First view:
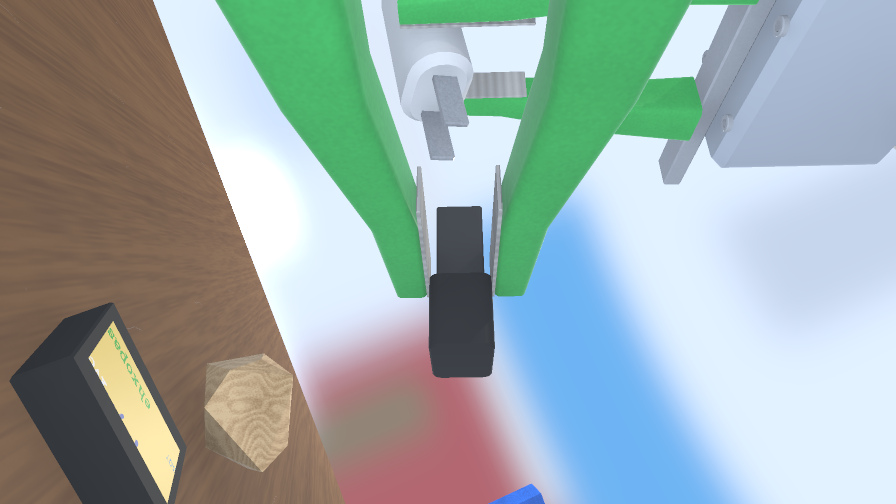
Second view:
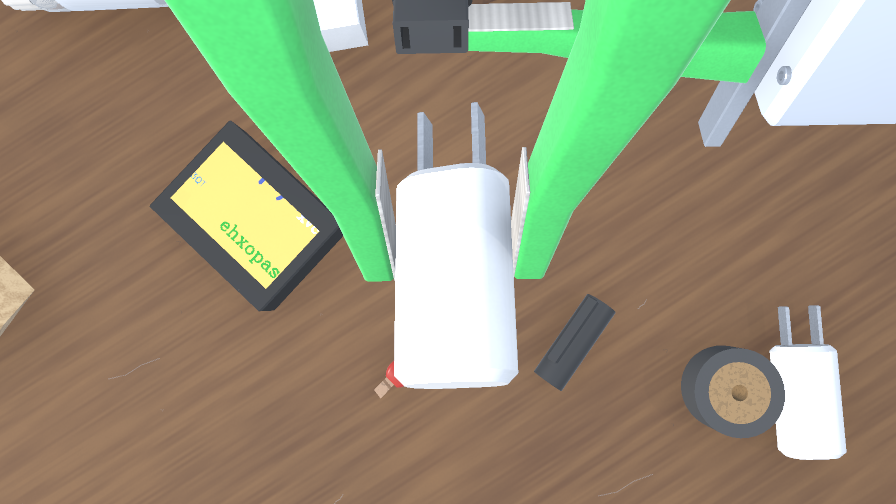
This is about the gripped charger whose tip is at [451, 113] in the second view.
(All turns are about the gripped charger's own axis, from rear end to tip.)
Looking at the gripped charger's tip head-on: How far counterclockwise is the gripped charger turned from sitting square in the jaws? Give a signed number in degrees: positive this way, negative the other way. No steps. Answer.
-17.0
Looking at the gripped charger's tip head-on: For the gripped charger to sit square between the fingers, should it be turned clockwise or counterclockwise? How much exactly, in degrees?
Counterclockwise, 17.0°
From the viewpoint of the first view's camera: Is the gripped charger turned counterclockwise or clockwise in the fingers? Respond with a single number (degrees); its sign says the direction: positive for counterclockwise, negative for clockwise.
-17.0
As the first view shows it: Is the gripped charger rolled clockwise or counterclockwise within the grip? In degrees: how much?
Clockwise, 17.0°
